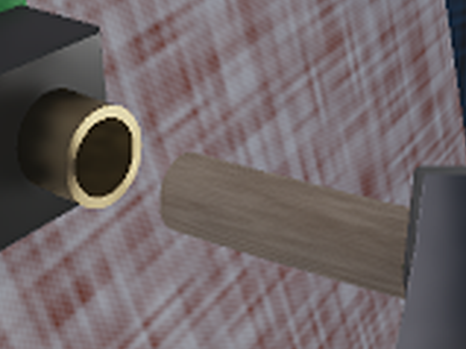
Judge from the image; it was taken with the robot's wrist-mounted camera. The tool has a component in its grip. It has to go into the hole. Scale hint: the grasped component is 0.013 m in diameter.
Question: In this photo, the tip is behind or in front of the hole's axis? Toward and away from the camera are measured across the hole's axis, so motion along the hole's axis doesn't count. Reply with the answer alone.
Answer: Behind
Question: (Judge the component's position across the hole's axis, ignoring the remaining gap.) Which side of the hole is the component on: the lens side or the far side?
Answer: the far side
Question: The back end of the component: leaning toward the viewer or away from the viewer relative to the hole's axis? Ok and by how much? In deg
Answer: Away, 3°
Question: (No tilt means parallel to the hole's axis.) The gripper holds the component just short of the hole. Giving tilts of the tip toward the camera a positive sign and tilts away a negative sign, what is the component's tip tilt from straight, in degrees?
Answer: +3°
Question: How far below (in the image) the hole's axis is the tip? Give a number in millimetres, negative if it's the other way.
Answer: 0.6
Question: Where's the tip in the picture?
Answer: (184, 191)
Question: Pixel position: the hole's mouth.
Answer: (105, 157)
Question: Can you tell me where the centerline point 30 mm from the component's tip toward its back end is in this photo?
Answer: (347, 237)
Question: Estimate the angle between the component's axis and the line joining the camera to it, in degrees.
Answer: 56°
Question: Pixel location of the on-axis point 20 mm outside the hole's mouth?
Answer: (194, 191)
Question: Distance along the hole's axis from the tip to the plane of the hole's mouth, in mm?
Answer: 14.8 mm
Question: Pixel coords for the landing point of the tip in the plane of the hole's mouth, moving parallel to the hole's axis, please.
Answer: (119, 167)
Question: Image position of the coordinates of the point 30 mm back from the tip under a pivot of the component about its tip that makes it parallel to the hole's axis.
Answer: (338, 247)
